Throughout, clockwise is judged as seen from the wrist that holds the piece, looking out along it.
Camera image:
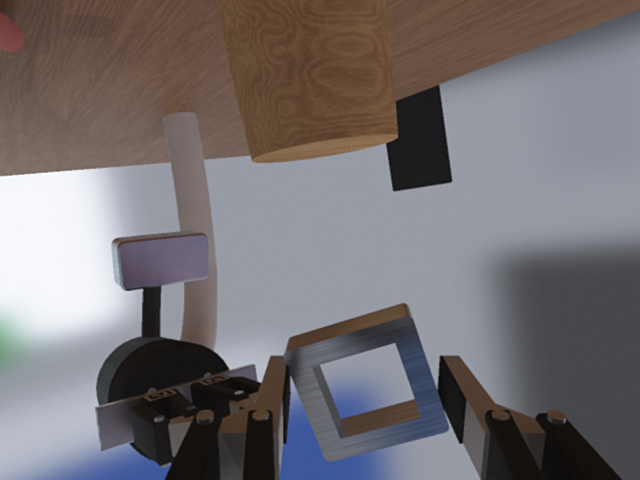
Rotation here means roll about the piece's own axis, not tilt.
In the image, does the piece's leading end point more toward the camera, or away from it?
Away
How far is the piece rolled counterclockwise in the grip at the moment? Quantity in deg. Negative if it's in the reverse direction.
20
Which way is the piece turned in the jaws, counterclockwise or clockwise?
Counterclockwise
